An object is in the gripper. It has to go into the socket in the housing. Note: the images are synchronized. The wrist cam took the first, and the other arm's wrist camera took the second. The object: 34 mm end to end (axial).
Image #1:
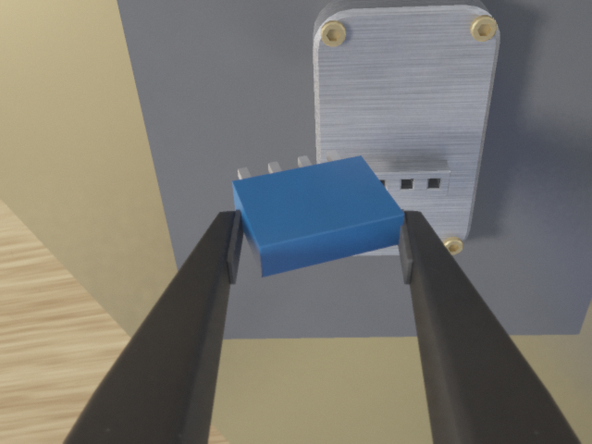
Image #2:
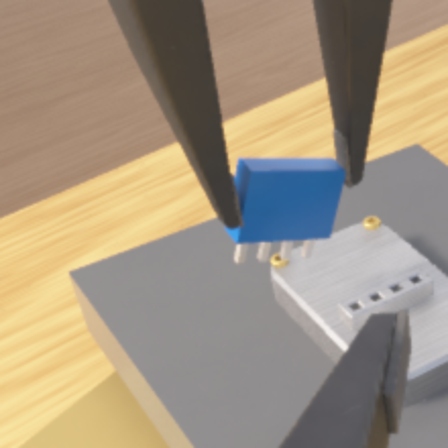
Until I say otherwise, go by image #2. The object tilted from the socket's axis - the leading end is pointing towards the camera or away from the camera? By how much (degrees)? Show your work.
If it were straight, the object would be seen about 54° from end-on
It's seen about 61° from end-on
Its back end leans 61 - 54 = 7° away from the camera, so its leading end points towards the camera
Answer: towards, 7°

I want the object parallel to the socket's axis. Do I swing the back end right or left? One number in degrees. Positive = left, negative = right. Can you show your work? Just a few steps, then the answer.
Leading end at (273, 258)
30 mm back along its center line: (291, 176)
If it were straight, that would be at (259, 179)
The difference has a component of 32.0 px right
At about 3.31 px/mm, that's 32.0 / 3.31 = 9.7 mm
Its back end leans asin(9.7 / 30) = 19° that way, so its leading end points left
Answer: 19

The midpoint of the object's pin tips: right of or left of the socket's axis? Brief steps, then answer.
Leading end at (273, 258), socket at (386, 291)
Gap along the axis ≈ 16.4 mm
Pushed straight in, it lands at (280, 297)
Its miss has a component of 105.7 px left
Scale that way ≈ 3.01 px/mm
Offset = 105.7 / 3.01 = 35.1 mm
Answer: left
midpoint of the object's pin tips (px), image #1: (287, 163)
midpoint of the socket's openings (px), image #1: (393, 185)
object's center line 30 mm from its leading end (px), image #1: (327, 234)
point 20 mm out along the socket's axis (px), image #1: (401, 226)
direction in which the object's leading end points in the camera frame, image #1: [-0.32, -0.60, 0.74]
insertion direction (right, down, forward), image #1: [0.02, -0.60, 0.80]
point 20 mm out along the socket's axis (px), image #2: (381, 243)
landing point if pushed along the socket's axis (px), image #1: (289, 132)
